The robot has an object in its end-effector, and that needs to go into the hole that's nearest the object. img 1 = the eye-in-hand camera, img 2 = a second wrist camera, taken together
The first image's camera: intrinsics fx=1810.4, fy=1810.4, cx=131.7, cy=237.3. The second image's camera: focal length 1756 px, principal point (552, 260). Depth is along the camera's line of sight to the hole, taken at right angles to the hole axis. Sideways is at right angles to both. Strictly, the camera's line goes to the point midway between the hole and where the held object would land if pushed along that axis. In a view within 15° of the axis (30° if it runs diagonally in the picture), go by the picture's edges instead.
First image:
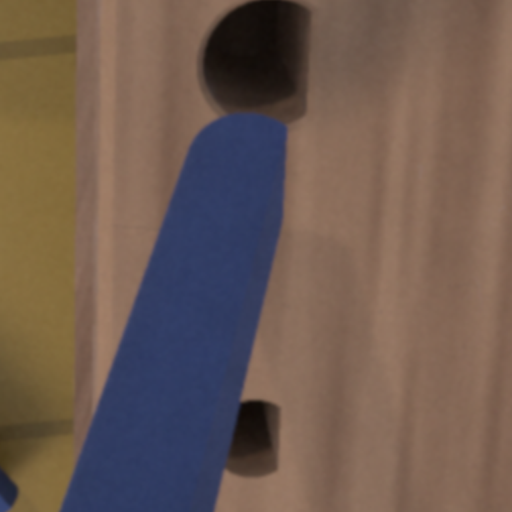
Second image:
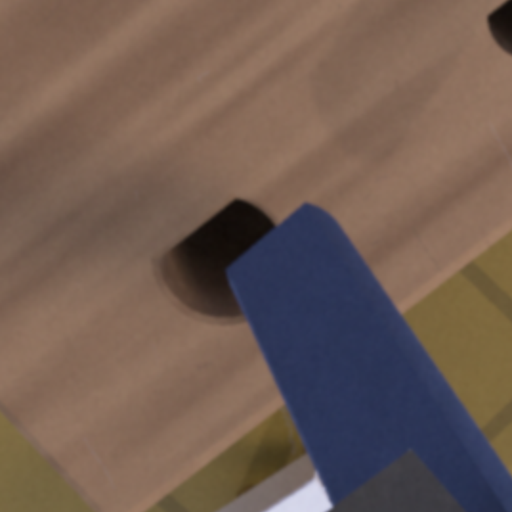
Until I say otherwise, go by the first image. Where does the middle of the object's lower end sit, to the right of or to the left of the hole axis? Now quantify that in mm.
5.8 mm left

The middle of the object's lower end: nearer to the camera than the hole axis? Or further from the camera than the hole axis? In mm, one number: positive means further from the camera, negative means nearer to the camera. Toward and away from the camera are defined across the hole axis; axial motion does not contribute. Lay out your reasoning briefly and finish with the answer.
The first image: tip at (248, 171), hole at (269, 64)
The second image: tip at (288, 260), hole at (221, 258)
Let g be the gap along the axis, d the offset away from the first image's camera, and s the offset to the right in the first image
s ≈ -5.8 mm
In the first image it looks 9.3 mm out along the axis: 0.27 g + 0.96 d + 0.05 s = 9.3
In the second image it looks -2.6 mm out along the axis: 0.3 g - 0.95 d - 0.12 s = -2.6
Solving: g = 10.9 mm, d = 6.9 mm
So: 6.9

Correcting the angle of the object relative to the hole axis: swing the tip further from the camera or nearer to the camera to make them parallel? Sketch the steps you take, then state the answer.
Tip at (248, 171)
50 mm back along its center line: (169, 451)
If it were straight, that would be at (306, 368)
The difference has a component of 45.2 px further from the camera
At about 11.53 px/mm, that's 45.2 / 11.53 = 3.9 mm
Its back end leans asin(3.9 / 50) = 4° that way, so its tip points nearer to the camera
So: further

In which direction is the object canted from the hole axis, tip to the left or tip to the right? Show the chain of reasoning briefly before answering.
Tip at (248, 171)
50 mm back along its center line: (169, 451)
If it were straight, that would be at (306, 368)
The difference has a component of 160.0 px to the left
At about 12.68 px/mm, that's 160.0 / 12.68 = 12.6 mm
Its back end leans asin(12.6 / 50) = 15° that way, so its tip points to the right
So: right
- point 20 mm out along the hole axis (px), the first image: (290, 116)
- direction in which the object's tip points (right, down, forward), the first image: [0.18, -0.48, 0.86]
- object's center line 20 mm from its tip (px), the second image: (326, 327)
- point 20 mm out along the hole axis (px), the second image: (198, 312)
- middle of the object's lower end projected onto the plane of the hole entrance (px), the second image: (296, 233)
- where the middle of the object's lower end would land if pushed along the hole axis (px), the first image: (239, 140)

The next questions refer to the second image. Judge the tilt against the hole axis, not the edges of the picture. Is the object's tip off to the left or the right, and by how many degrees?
The left, 15°

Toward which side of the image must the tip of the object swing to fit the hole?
Right
